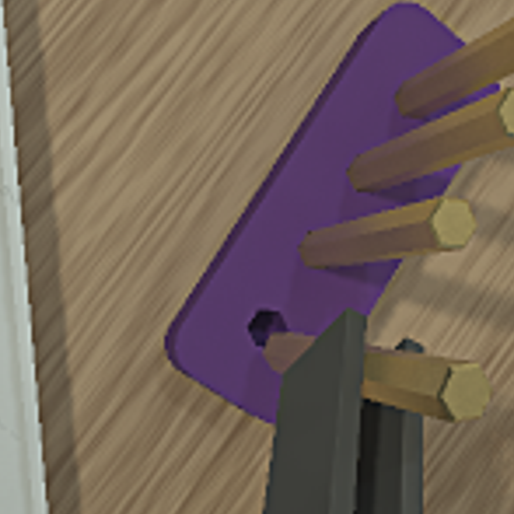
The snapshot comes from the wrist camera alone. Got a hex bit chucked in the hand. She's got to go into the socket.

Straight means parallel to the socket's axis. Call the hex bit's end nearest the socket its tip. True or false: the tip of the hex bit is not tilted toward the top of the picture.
False
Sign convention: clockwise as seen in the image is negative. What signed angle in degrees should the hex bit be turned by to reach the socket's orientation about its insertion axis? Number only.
-8.1
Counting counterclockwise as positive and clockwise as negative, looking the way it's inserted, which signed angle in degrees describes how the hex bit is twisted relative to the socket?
8.1°
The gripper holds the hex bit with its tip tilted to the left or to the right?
The tip is tilted to the left.
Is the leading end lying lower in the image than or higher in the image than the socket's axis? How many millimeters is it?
lower, 4.4 mm
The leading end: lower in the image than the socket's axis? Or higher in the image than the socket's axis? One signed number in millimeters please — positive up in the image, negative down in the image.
-4.4
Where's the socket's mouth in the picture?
[267, 328]
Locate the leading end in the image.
[281, 351]
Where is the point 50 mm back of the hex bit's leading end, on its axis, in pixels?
[383, 374]
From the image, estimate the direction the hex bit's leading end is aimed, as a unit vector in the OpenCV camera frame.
[-0.41, -0.10, 0.91]
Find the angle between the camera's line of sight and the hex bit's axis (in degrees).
18.4°
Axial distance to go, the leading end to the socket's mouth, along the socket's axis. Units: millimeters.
Unclear from nearly end-on: about 0 to 14 mm. A look from the side would settle it.
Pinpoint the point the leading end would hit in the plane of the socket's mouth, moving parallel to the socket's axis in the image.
[270, 349]
